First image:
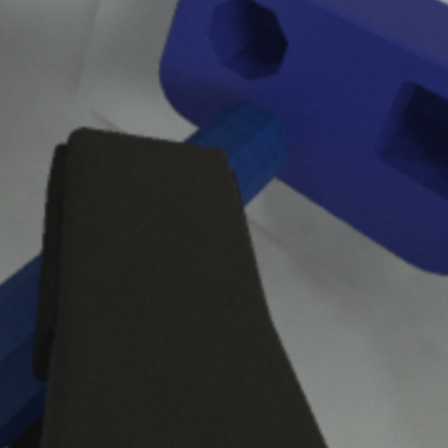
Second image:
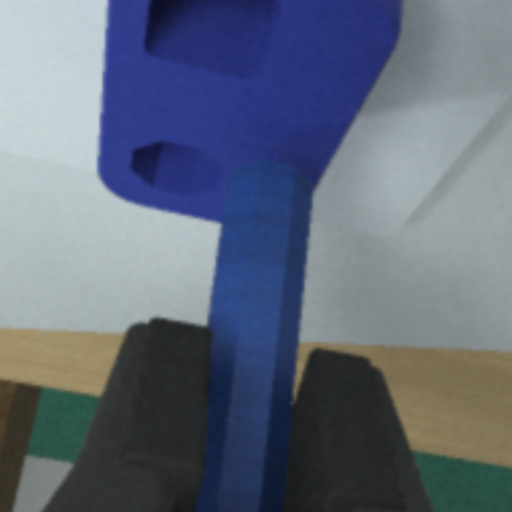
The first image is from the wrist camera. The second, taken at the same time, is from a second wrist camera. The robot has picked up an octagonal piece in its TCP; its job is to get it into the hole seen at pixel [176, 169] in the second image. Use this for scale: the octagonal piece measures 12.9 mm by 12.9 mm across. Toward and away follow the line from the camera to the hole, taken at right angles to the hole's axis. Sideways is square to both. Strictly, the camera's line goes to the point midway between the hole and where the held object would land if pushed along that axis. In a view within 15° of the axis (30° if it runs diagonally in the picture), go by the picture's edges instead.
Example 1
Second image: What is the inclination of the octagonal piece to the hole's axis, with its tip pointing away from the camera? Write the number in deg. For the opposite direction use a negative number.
-1
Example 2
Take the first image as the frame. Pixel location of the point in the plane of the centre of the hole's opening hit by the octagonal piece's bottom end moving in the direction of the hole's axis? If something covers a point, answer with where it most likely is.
(264,127)
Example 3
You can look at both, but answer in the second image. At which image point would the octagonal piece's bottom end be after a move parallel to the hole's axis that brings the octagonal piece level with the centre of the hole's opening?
(273,162)
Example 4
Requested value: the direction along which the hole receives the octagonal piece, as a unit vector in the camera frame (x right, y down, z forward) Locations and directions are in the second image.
[0.13, -0.92, 0.37]
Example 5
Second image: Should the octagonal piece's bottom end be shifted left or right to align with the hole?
Left
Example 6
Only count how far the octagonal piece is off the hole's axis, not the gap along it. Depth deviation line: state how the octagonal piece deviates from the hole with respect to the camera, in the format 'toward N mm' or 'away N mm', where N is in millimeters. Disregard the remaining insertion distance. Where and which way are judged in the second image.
toward 7.2 mm
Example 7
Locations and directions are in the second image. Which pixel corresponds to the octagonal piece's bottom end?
(269,184)
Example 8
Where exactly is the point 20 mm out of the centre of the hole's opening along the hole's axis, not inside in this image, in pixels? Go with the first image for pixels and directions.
(188,79)
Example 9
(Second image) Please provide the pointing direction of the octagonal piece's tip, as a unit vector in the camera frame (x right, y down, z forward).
[0.12, -0.93, 0.35]
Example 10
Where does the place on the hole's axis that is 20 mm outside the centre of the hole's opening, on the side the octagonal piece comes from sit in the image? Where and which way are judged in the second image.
(155,279)
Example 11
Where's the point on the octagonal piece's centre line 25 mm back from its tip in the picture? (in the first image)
(175,207)
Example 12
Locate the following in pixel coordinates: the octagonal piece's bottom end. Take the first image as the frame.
(254,137)
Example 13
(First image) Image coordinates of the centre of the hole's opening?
(246,38)
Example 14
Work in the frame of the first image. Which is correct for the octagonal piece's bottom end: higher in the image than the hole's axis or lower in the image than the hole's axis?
Lower
